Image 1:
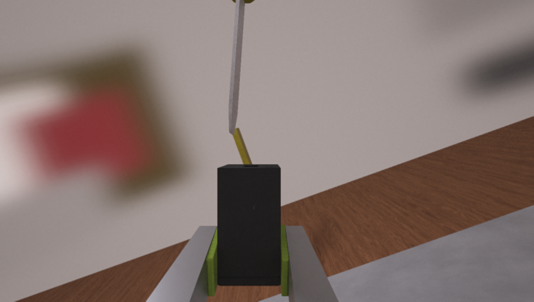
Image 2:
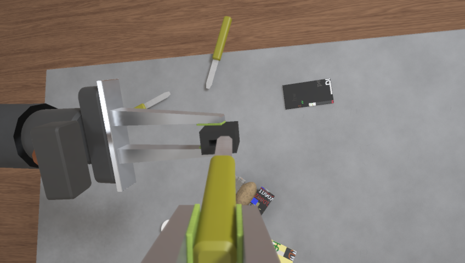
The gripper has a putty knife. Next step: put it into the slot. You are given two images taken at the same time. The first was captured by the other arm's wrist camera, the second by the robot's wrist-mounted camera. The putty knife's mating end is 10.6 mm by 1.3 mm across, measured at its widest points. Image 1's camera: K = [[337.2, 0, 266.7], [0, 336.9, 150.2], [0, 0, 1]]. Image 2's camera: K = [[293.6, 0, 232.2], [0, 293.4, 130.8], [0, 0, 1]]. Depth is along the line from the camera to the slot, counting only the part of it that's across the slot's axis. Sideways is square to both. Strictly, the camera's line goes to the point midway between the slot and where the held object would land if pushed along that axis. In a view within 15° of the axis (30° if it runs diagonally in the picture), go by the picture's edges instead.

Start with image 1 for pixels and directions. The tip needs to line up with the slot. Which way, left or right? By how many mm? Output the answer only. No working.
Right, 7 mm

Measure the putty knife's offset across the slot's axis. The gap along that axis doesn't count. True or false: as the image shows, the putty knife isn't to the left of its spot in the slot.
False

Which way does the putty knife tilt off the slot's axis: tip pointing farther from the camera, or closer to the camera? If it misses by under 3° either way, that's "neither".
Closer

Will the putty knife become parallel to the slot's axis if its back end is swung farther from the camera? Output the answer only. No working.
No

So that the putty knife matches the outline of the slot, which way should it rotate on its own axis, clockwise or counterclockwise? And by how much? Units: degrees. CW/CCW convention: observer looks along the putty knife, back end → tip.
Counterclockwise, 5°

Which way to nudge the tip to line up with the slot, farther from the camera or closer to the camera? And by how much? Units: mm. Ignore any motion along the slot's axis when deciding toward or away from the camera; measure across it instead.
Closer, 8 mm

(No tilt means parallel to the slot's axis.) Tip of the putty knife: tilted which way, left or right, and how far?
4° to the left

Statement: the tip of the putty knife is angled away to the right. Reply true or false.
false
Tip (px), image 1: (231, 133)
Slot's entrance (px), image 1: (251, 165)
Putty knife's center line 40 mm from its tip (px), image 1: (238, 26)
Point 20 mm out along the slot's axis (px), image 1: (251, 106)
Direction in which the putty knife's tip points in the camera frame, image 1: [-0.06, 0.99, -0.09]
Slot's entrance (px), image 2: (217, 142)
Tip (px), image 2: (224, 136)
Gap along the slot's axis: 11 mm
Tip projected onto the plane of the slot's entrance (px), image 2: (226, 132)
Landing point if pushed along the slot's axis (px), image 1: (231, 164)
